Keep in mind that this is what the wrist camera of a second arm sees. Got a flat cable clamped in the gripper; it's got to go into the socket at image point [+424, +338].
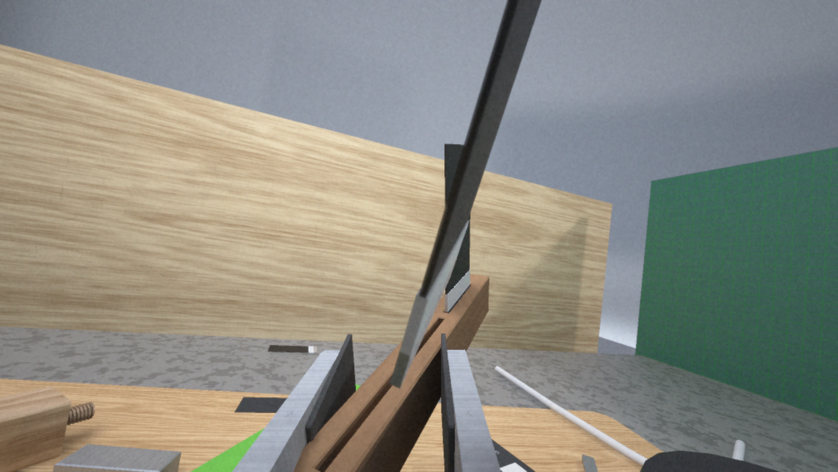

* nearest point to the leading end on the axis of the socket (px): (422, 235)
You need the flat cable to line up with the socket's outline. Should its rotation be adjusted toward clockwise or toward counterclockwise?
It should be adjusted toward clockwise.
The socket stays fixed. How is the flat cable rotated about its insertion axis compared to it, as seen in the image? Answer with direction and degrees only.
counterclockwise 10 degrees
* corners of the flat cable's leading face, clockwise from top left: (444, 275), (450, 277), (400, 388), (389, 384)
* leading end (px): (428, 316)
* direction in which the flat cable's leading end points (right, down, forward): [-0.25, 0.89, 0.38]
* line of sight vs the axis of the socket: 58 degrees
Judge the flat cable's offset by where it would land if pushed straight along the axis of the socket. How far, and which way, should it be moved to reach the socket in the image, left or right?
0.7 mm left
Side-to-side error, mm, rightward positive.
0.7 mm
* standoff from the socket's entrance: 29.2 mm
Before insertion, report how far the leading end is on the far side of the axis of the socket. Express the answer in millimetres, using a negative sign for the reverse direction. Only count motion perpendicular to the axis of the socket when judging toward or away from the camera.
-41.4
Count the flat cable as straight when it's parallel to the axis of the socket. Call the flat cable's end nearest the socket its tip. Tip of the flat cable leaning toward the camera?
No
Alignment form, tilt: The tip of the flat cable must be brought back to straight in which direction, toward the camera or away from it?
The tip must be brought back 8° toward the camera.
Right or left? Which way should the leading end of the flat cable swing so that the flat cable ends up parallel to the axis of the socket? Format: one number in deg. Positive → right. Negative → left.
16
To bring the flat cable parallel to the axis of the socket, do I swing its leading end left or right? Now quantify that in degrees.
16 degrees right
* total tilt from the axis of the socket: 18 degrees
